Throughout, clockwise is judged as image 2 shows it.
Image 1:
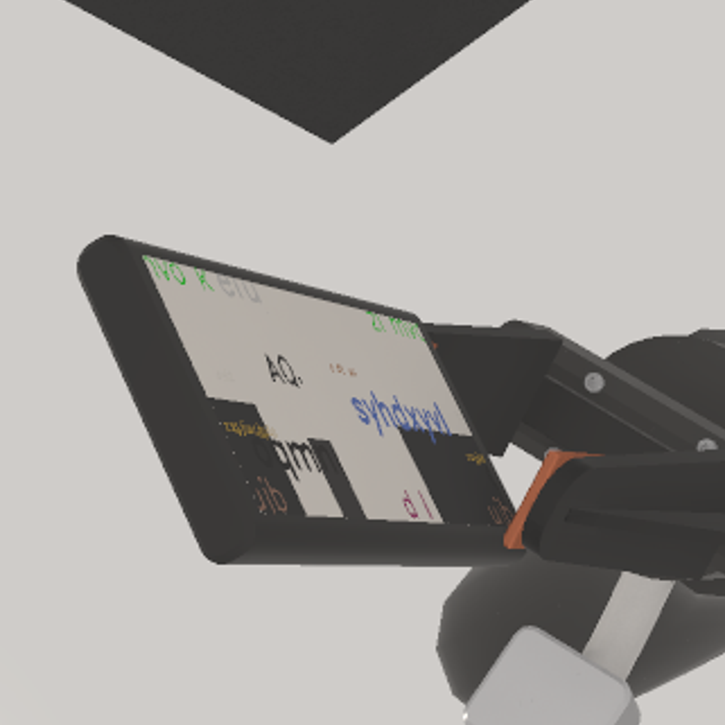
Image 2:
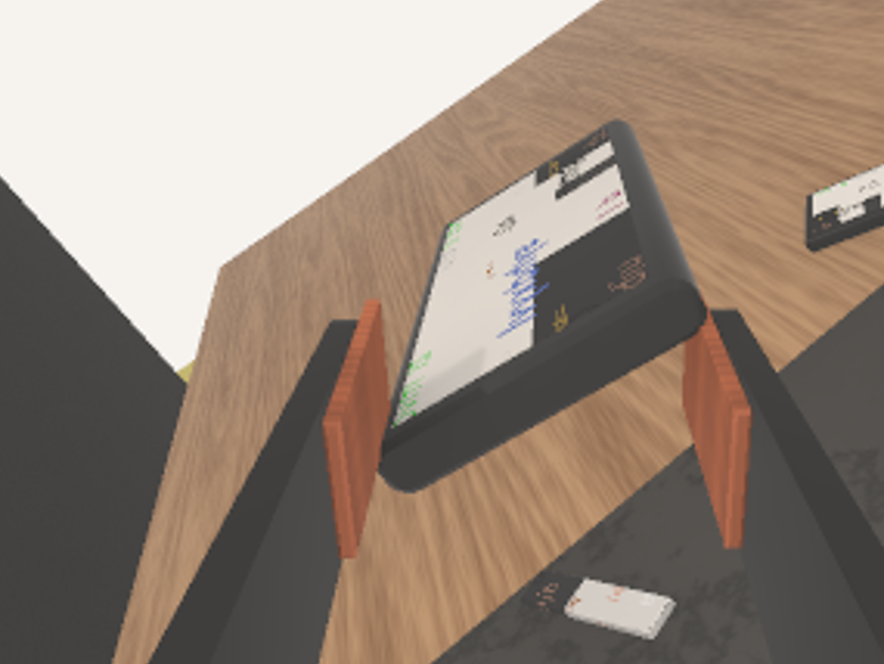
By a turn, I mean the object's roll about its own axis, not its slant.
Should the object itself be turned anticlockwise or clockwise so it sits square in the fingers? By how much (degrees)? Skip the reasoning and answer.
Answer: clockwise, 31 deg
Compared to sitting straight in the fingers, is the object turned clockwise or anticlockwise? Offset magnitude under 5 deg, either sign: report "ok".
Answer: anticlockwise
